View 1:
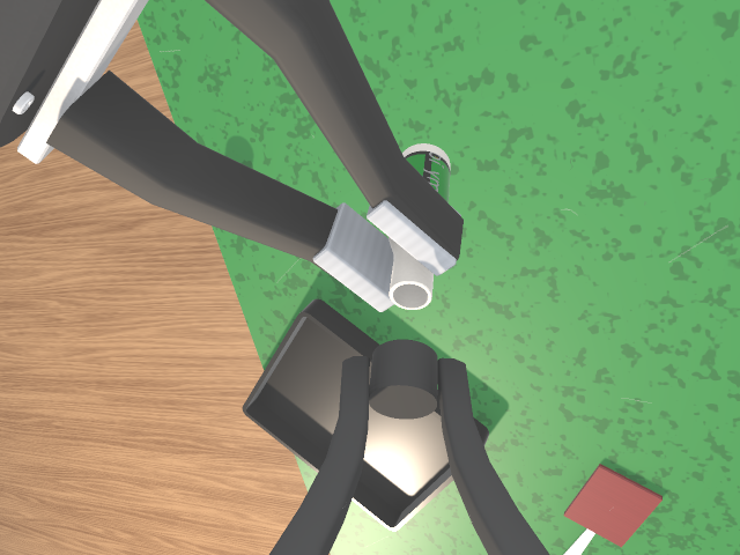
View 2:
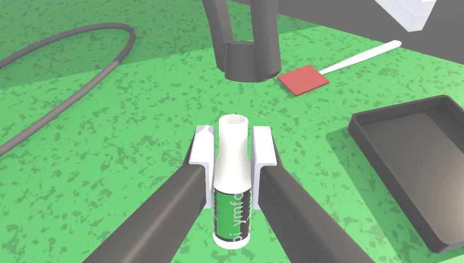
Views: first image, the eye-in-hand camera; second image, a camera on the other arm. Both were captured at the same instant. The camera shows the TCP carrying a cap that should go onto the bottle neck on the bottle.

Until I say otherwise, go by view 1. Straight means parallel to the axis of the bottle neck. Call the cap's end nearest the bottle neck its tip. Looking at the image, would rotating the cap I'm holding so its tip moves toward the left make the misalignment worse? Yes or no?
Yes
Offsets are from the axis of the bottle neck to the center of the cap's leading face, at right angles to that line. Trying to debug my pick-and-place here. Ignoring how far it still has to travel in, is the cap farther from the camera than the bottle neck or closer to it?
Farther
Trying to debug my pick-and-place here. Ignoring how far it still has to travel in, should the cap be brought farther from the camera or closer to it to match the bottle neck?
Closer
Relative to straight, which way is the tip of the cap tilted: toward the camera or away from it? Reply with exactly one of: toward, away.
toward
